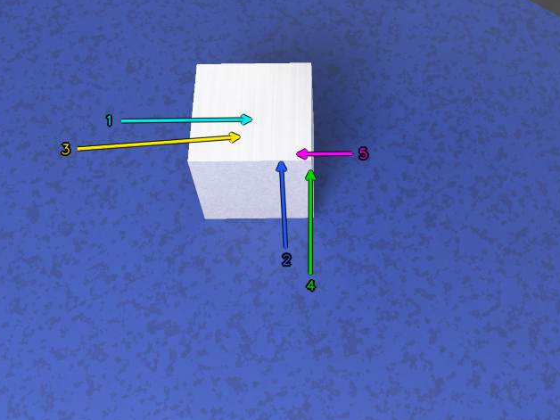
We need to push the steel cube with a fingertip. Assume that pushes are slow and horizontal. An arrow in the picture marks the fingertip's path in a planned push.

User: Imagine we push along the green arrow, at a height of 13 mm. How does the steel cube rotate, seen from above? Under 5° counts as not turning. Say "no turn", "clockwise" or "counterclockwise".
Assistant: counterclockwise
